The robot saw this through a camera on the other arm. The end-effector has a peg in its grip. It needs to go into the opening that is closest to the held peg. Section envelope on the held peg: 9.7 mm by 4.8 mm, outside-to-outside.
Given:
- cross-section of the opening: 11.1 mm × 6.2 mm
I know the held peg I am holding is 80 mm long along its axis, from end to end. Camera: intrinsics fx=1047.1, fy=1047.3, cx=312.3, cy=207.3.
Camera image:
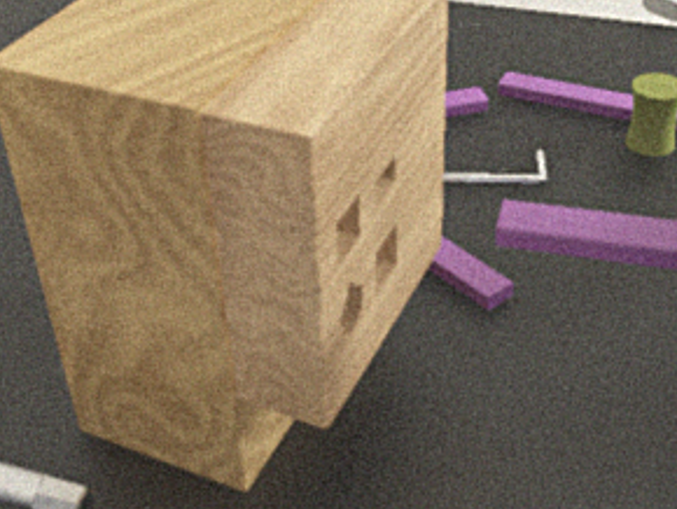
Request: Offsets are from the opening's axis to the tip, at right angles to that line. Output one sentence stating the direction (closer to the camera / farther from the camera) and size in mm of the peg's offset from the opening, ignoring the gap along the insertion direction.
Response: The peg is 2.5 mm farther from the camera.
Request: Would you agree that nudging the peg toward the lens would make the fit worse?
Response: No
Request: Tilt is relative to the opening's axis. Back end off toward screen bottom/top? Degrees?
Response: Toward screen top, 6°
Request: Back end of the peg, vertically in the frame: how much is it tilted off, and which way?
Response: 6°, up
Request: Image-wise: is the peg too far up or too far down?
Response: Too far down
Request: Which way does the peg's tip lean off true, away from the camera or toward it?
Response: Toward
